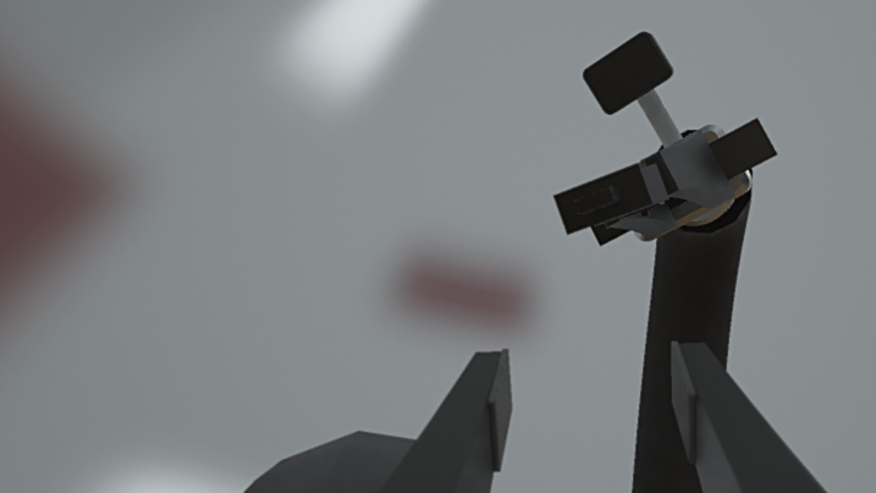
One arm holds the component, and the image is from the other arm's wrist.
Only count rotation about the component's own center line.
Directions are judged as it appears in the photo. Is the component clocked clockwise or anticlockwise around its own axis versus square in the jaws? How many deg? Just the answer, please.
7.5 degrees clockwise

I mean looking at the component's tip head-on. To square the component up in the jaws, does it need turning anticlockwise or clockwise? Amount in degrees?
7.5 degrees anticlockwise
